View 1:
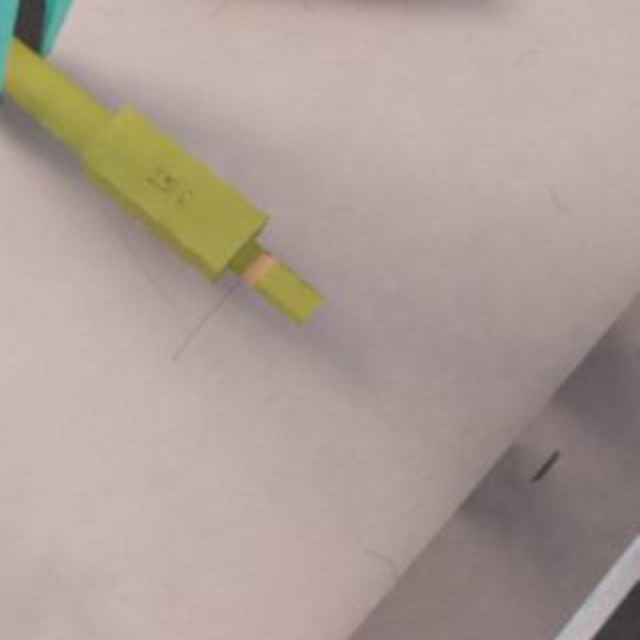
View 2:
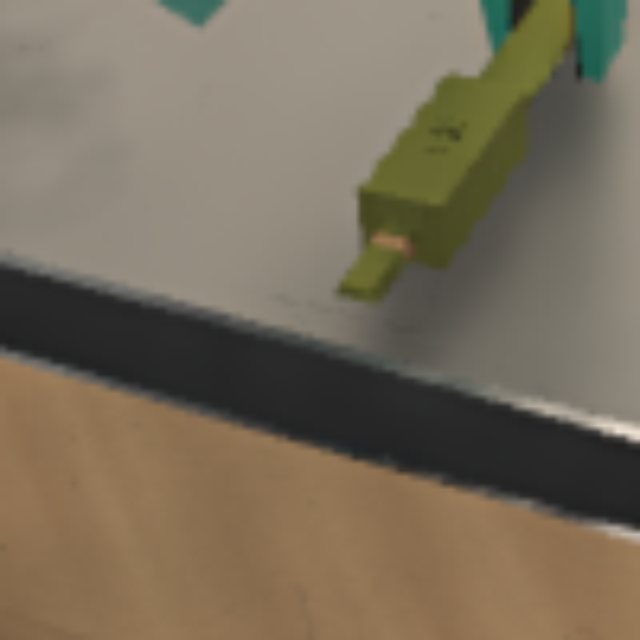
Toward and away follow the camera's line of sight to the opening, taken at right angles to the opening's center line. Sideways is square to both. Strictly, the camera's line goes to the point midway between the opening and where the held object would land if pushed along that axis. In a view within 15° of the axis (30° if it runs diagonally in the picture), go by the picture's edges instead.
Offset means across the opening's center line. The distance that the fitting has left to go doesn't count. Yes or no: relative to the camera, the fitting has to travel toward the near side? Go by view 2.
Yes
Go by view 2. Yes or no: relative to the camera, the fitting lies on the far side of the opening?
Yes
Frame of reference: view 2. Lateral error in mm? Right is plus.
-2.4 mm
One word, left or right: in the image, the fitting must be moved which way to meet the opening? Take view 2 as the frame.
right
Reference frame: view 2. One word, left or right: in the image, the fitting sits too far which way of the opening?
left
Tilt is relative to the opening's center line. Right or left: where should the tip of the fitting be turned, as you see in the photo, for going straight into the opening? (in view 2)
right
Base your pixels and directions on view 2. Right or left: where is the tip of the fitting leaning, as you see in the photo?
left
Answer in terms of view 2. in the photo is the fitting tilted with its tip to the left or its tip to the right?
left
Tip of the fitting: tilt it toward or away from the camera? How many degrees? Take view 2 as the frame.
Away, 4°
